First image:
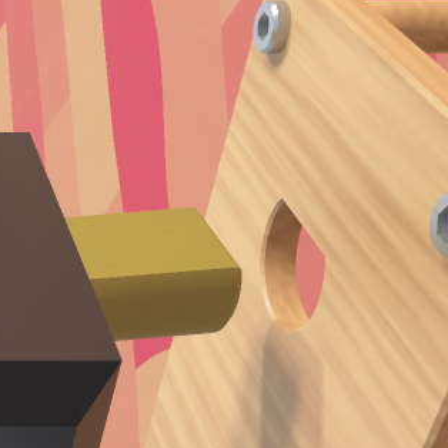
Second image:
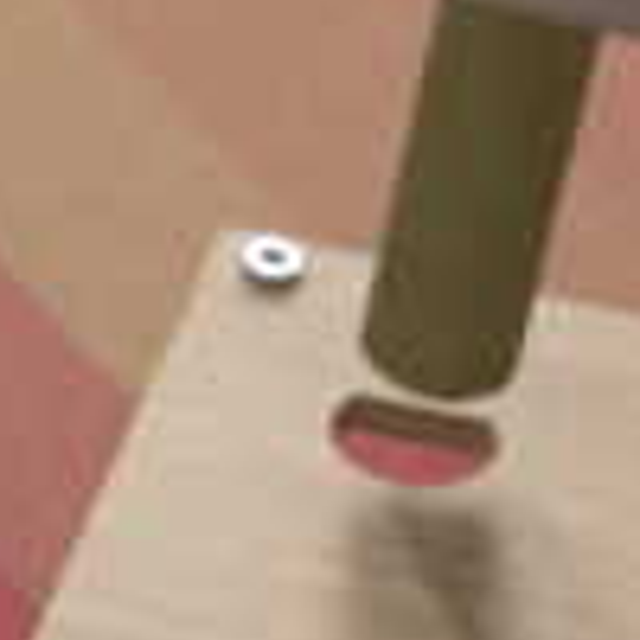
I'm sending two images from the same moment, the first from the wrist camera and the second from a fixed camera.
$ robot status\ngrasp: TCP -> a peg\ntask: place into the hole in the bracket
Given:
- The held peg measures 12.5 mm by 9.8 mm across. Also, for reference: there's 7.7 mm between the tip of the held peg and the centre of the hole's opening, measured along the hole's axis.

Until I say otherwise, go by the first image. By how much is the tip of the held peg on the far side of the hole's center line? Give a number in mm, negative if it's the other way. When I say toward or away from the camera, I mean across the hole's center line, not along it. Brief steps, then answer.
The first image: tip at (213, 266), hole at (290, 262)
The second image: tip at (437, 355), hole at (414, 435)
Let g be the gap along the axis, d the offset away from the first image's camera, and s the offset downward in the first image
s ≈ 0.4 mm
In the first image it looks 6.6 mm out along the axis: 0.91 g + 0.42 d = 6.6
In the second image it looks 0.9 mm across the axis (right is positive): -0.92 d + 0.4 s = 0.9
Solving: g = 7.6 mm, d = -0.8 mm
Final answer: -0.8

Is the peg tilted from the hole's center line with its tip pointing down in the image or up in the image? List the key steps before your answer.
Tip at (213, 266)
10 mm back along its center line: (110, 275)
If it were straight, that would be at (108, 266)
The difference has a component of 8.4 px down in the image
At about 10.56 px/mm, that's 8.4 / 10.56 = 0.8 mm
Its back end leans asin(0.8 / 10) = 5° that way, so its tip points up in the image
Final answer: Up

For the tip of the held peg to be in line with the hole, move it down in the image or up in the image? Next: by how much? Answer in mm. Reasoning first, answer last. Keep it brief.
Tip at (213, 266), hole at (290, 262)
Gap along the axis ≈ 7.7 mm
Pushed straight in, it lands at (294, 266)
Its miss has a component of 4.6 px down in the image
Scale that way ≈ 10.51 px/mm
Offset = 4.6 / 10.51 = 0.4 mm
Final answer: 0.4 mm up

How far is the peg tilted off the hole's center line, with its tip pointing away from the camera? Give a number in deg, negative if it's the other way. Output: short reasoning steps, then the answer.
Tip at (213, 266)
10 mm back along its center line: (110, 275)
If it were straight, that would be at (108, 266)
The difference has a component of 1.9 px closer to the camera
At about 3.31 px/mm, that's 1.9 / 3.31 = 0.6 mm
Its back end leans asin(0.6 / 10) = 3° that way, so its tip points farther from the camera
Final answer: 3

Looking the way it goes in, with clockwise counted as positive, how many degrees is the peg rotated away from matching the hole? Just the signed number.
+2

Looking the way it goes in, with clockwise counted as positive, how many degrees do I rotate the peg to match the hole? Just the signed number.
-2
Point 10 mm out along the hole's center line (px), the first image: (186, 262)
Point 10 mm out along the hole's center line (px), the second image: (428, 328)
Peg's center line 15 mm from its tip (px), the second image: (475, 201)
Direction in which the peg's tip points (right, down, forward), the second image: [-0.16, 0.71, 0.68]
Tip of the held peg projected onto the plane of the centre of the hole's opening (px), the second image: (426, 437)

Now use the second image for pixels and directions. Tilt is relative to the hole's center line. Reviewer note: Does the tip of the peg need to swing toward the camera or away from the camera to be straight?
The tip needs to swing 3° toward the camera.

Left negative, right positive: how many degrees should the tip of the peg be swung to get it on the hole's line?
5°
